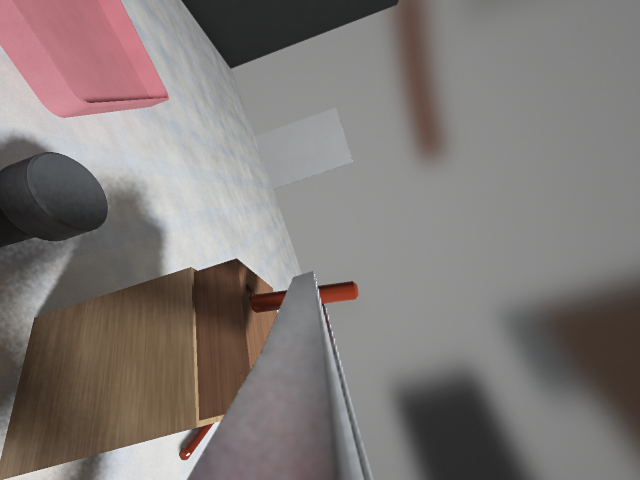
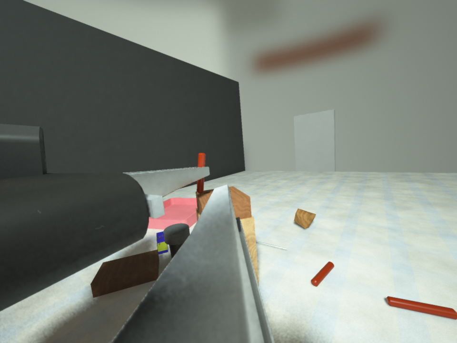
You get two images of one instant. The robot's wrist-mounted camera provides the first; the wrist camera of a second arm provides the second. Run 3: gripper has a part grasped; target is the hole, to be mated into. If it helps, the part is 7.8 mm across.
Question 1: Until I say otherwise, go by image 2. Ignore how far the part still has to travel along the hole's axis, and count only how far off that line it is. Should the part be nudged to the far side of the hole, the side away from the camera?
Yes
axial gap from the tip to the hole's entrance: 0.3 cm
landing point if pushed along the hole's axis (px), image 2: (200, 195)
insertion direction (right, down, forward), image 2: [0.09, 0.99, 0.13]
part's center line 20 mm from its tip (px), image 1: (298, 297)
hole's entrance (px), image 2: (206, 192)

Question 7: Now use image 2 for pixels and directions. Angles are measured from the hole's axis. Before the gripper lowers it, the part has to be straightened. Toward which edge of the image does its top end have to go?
Left
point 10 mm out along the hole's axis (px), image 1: (270, 286)
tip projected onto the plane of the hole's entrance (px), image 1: (245, 306)
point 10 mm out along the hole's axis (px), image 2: (205, 184)
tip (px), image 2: (200, 192)
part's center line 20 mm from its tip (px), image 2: (200, 175)

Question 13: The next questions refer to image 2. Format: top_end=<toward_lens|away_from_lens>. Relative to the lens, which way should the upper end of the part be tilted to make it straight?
top_end=away_from_lens

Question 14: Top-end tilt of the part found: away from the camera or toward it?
The top end is tilted 6° toward the camera.
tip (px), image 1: (252, 304)
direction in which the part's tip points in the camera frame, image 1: [-0.99, 0.14, 0.02]
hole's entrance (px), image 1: (250, 292)

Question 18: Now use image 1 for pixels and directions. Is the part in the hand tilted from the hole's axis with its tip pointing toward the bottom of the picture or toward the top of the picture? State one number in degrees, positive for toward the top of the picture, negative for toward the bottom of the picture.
9
